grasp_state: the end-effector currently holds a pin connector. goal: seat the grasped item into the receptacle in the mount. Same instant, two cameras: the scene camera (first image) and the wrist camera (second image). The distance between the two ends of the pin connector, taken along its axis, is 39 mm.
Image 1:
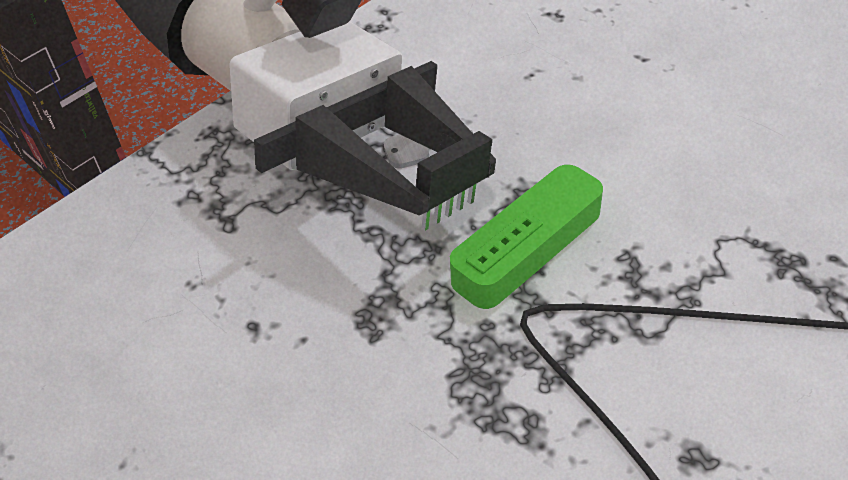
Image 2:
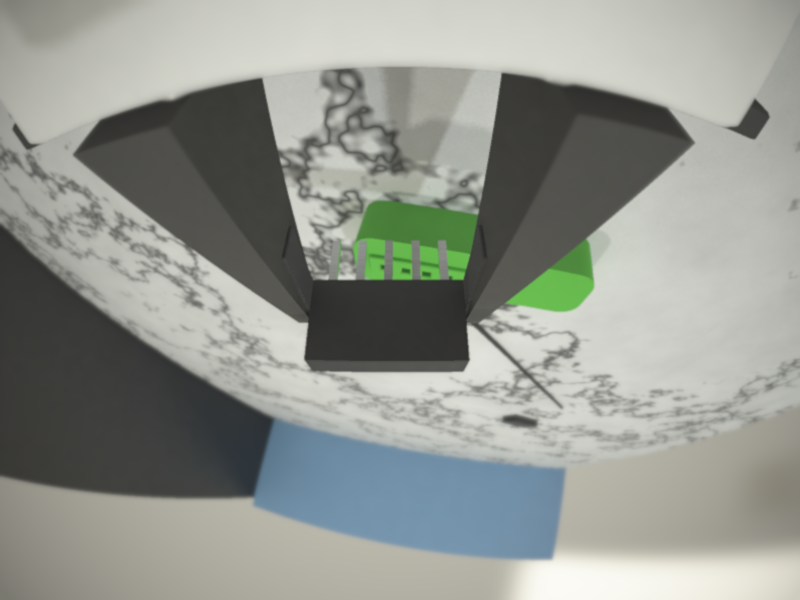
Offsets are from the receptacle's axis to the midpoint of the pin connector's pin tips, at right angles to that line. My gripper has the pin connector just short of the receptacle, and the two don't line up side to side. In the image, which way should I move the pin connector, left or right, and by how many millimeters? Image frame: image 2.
Right, 14.5 mm
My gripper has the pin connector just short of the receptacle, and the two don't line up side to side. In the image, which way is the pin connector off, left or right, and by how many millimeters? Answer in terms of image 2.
Left, 14.5 mm
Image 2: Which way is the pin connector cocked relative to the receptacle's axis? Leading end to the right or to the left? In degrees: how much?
11° left
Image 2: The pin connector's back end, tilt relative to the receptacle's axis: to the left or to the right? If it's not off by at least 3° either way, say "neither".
right
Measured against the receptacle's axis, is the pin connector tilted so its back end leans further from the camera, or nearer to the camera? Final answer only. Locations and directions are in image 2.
nearer
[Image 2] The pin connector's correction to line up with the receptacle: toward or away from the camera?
Away
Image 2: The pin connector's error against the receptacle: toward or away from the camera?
Toward
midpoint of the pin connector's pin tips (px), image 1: (448, 215)
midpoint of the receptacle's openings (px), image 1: (504, 240)
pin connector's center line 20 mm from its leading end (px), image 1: (452, 183)
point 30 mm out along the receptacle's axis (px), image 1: (505, 198)
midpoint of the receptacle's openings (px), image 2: (426, 275)
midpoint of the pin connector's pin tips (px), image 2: (389, 242)
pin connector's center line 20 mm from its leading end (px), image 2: (387, 300)
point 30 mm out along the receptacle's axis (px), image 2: (412, 348)
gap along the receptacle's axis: 7.7 mm
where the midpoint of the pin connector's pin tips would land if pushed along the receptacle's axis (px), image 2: (394, 223)
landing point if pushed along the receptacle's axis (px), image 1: (448, 225)
